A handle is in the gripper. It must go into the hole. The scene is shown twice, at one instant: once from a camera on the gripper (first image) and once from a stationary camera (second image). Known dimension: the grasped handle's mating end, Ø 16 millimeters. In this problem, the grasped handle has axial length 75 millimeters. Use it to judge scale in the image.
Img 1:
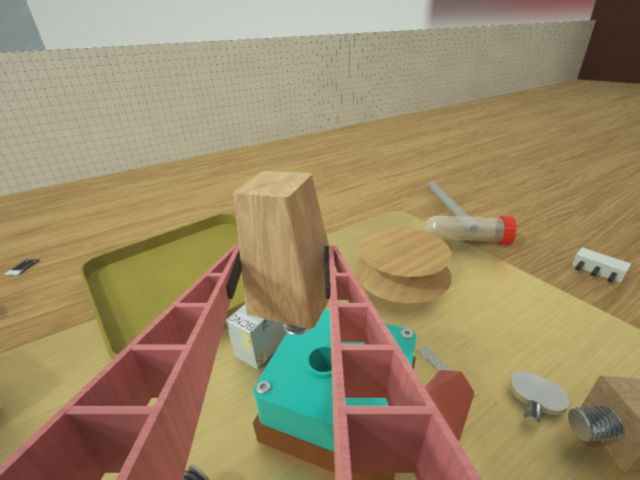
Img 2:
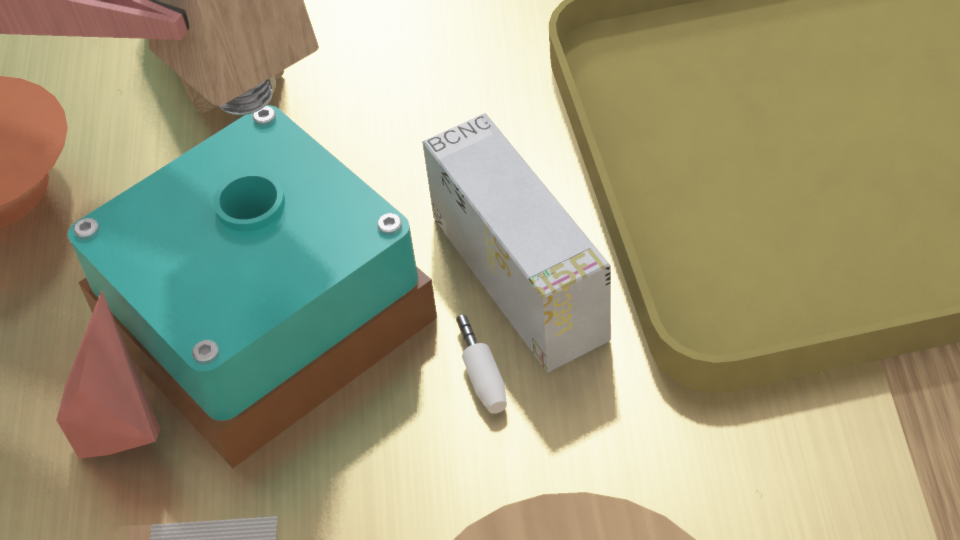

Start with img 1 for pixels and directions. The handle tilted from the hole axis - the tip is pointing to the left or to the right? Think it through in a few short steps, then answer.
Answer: Tip at (298, 324)
50 mm back along its center line: (283, 238)
If it were straight, that would be at (289, 237)
The difference has a component of 6.3 px to the left
At about 2.39 px/mm, that's 6.3 / 2.39 = 2.6 mm
Its top leans asin(2.6 / 50) = 3° that way, so its tip points to the right
Answer: Right
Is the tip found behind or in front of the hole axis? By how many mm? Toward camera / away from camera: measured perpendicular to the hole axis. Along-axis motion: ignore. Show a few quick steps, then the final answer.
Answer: Img 1: tip at (298, 324), hole at (323, 359)
Img 2: tip at (244, 97), hole at (248, 197)
Let g be the gap along the axis, d the offset away from img 1's camera, and s the offset to the right in img 1
s ≈ -11.5 mm
In img 1 it looks 17.1 mm out along the axis: 0.63 g + 0.77 d + 0.04 s = 17.1
In img 2 it looks 26.7 mm out along the axis: 0.69 g - 0.47 d - 0.56 s = 26.7
Solving: g = 28.8 mm, d = -0.8 mm
Answer: 0.8 mm in front
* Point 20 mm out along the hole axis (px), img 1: (322, 333)
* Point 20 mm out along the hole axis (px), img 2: (234, 149)
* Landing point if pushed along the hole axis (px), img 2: (264, 168)
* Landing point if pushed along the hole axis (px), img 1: (302, 362)
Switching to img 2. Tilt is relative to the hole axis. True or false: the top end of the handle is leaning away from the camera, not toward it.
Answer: True
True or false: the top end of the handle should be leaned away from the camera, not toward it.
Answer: False
